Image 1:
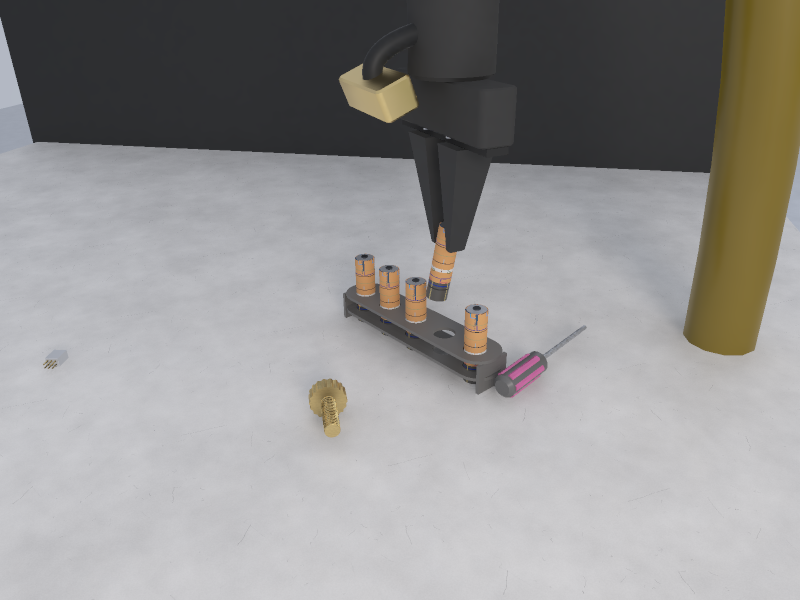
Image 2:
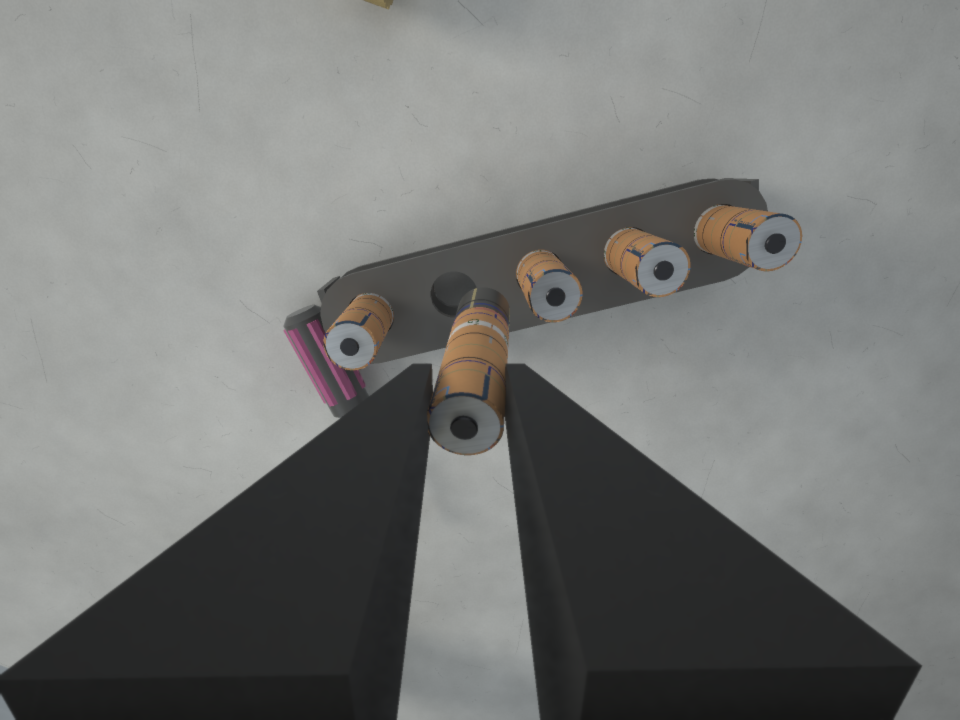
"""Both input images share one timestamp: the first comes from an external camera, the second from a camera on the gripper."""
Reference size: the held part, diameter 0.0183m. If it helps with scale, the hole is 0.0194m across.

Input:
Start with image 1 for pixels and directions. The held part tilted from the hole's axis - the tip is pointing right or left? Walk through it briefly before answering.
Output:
Tip at (436, 296)
30 mm back along its center line: (442, 264)
If it were straight, that would be at (436, 264)
The difference has a component of 6.0 px right
At about 1.22 px/mm, that's 6.0 / 1.22 = 4.9 mm
Its tail end leans asin(4.9 / 30) = 9° that way, so its tip points left
Answer: left
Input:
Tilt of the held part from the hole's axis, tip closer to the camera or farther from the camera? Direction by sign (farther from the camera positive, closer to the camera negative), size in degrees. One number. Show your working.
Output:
Tip at (436, 296)
30 mm back along its center line: (442, 264)
If it were straight, that would be at (436, 264)
The difference has a component of 0.3 px closer to the camera
At about 0.48 px/mm, that's 0.3 / 0.48 = 0.6 mm
Its tail end leans asin(0.6 / 30) = 1° that way, so its tip points farther from the camera
Answer: 1
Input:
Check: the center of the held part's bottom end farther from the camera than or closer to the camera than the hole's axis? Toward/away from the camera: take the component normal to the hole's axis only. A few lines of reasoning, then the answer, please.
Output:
Image 1: tip at (436, 296), hole at (444, 332)
Image 2: tip at (484, 311), hole at (454, 295)
Let g be the gap along the axis, d the offset away from image 1's camera, and s the offset to the right in image 1
s ≈ -7.1 mm
In image 1 it looks 30.2 mm out along the axis: 0.87 g + 0.49 d = 30.2
In image 2 it looks 11.1 mm across the axis (right is positive): 0.92 d - 0.39 s = 11.1
Solving: g = 29.6 mm, d = 9.1 mm
Answer: farther
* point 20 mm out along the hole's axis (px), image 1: (444, 311)
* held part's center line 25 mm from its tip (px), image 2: (478, 345)
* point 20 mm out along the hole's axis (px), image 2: (452, 308)
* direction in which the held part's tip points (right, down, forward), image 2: [0.08, -0.50, 0.87]
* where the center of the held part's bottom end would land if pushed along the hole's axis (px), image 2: (481, 291)
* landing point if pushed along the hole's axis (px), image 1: (436, 327)
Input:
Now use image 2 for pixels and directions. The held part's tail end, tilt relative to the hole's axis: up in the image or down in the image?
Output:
down
